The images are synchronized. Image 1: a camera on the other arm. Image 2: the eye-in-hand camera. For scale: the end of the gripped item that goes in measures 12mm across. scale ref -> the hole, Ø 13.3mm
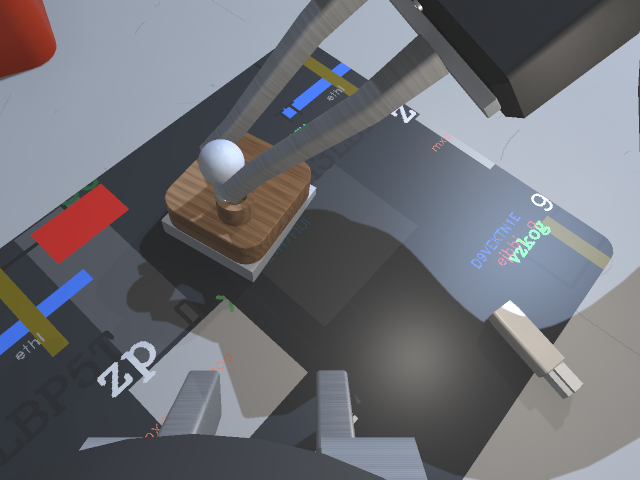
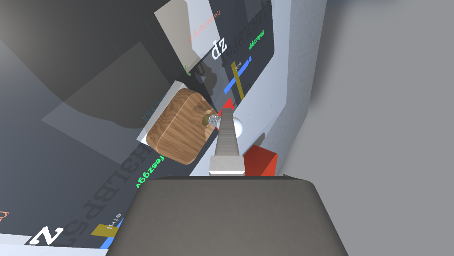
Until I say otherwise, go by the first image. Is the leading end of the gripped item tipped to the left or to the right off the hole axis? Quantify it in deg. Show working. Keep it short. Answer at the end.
Leading end at [225, 194]
30 mm back along its center line: [220, 156]
If it were straight, that would be at [220, 156]
The difference has a component of 0.0 px to the right
At about 2.12 px/mm, that's 0.0 / 2.12 = 0.0 mm
Its back end leans asin(0.0 / 30) = 0° that way
Answer: 0°
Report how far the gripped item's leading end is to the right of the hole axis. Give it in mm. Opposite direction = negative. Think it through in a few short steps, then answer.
Leading end at [225, 194], hole at [234, 194]
Gap along the axis ≈ 3.0 mm
Pushed straight in, it lands at [225, 197]
Its miss has a component of 9.0 px to the left
Scale that way ≈ 1.89 px/mm
Offset = 9.0 / 1.89 = 4.8 mm
Answer: -4.8
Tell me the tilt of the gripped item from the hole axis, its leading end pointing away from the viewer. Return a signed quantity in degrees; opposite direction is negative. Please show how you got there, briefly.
Leading end at [225, 194]
30 mm back along its center line: [220, 156]
If it were straight, that would be at [220, 156]
The difference has a component of 0.0 px toward the viewer
At about 1.6 px/mm, that's 0.0 / 1.6 = 0.0 mm
Its back end leans asin(0.0 / 30) = 0° that way
Answer: 0
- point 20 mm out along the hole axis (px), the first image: [232, 171]
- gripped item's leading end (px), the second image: [212, 118]
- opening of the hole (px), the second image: [206, 119]
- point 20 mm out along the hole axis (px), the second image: [221, 126]
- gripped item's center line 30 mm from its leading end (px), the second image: [234, 129]
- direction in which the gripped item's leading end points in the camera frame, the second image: [-0.77, -0.37, 0.52]
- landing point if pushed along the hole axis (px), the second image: [210, 117]
